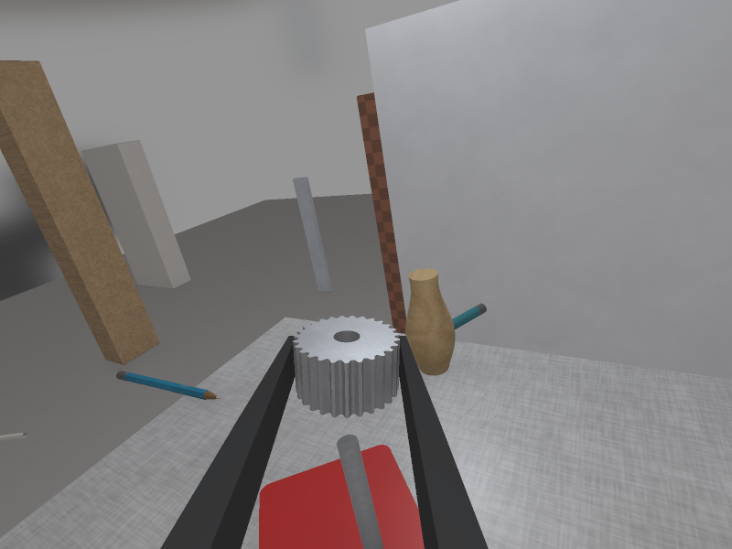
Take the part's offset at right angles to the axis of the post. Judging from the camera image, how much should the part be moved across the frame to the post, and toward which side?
5.6 mm toward the left
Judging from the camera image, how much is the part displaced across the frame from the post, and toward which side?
5.6 mm toward the right
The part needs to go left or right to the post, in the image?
Left
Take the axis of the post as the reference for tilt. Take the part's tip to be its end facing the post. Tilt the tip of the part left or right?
Right
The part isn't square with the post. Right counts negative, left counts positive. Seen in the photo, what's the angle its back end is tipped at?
-10.7°
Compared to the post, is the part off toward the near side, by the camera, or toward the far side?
Toward the far side, 7.5 mm.
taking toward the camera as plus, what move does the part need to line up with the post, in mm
+7.5 mm
